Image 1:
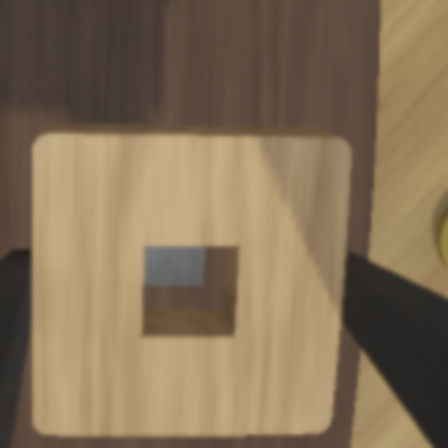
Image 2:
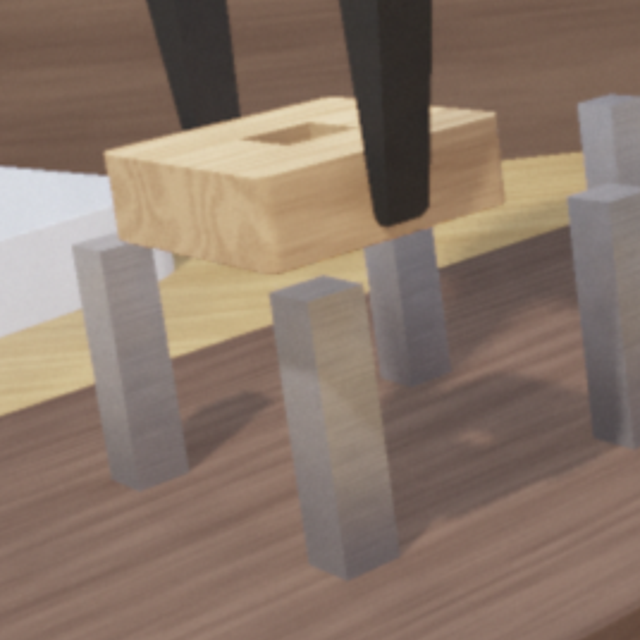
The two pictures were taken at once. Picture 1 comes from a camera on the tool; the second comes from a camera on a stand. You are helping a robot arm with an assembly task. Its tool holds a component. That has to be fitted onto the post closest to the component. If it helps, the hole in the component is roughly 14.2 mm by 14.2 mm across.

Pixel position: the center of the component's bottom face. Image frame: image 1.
[181, 267]
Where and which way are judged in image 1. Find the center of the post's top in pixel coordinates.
[172, 254]
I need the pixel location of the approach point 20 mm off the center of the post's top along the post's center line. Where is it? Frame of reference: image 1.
[183, 285]
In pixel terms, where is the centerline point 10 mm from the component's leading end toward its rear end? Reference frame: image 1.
[187, 284]
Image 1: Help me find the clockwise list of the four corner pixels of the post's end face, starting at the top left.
[141, 222], [205, 223], [203, 285], [140, 284]
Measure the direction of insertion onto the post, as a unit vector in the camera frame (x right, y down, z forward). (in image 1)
[0.02, -0.15, 0.99]
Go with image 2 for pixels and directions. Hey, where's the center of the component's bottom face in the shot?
[310, 221]
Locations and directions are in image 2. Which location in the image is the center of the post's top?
[315, 288]
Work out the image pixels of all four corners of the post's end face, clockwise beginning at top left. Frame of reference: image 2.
[268, 292], [323, 274], [363, 283], [307, 302]
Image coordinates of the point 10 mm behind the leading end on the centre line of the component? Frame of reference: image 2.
[302, 161]
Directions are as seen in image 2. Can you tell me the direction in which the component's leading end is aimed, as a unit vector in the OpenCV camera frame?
[0.11, 0.97, 0.22]
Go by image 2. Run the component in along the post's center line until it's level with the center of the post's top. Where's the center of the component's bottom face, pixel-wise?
[320, 287]
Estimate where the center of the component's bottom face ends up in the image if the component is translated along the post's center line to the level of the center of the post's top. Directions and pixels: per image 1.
[175, 251]
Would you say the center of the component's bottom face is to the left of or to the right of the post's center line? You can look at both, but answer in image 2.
right
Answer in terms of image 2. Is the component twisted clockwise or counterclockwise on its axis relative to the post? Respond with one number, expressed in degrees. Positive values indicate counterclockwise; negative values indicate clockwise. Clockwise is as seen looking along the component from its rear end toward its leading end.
0
